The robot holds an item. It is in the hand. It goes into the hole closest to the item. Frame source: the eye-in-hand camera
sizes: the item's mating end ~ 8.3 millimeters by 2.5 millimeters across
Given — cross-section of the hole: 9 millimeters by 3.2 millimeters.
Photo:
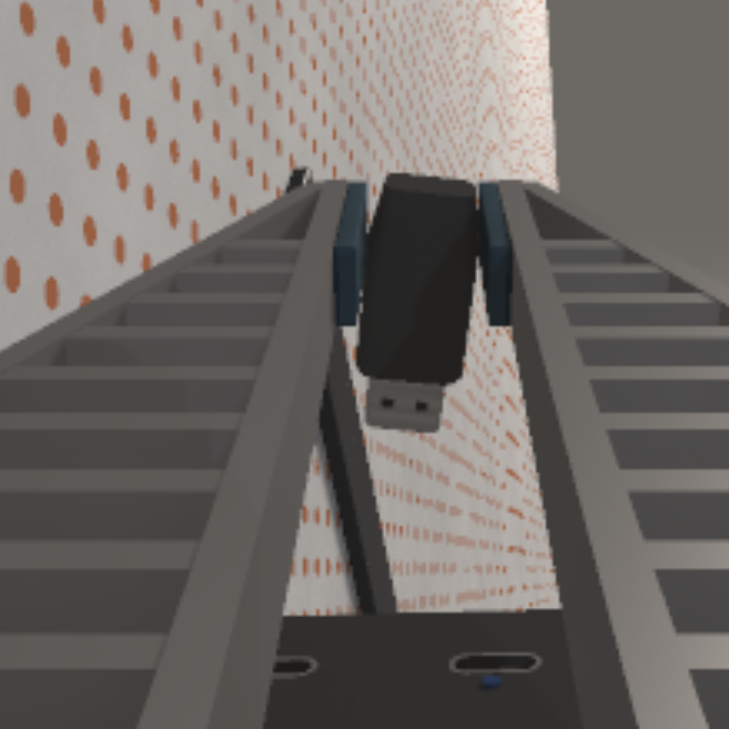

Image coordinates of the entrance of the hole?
(495, 663)

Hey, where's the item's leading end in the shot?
(401, 425)

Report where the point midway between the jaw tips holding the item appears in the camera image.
(422, 213)

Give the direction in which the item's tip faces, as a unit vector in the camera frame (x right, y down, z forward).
[-0.11, 0.93, 0.35]

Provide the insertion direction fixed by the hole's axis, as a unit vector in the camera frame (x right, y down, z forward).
[0.09, 0.99, 0.14]

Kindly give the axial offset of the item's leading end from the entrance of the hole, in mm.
26.8

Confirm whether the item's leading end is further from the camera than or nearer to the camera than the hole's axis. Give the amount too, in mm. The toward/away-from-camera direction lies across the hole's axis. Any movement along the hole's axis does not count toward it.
2.7 mm further

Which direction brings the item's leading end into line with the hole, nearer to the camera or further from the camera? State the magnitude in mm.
2.7 mm nearer

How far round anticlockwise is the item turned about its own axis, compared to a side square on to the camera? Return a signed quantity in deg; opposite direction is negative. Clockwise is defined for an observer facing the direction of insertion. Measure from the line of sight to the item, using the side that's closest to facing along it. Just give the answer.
2

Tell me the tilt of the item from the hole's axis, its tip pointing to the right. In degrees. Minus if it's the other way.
-11

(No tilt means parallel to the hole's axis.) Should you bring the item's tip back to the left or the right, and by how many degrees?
The right, 11°

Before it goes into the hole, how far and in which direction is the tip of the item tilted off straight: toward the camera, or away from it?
13° away from the camera

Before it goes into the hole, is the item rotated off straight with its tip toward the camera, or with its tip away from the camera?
It's rotated with its tip away from the camera.
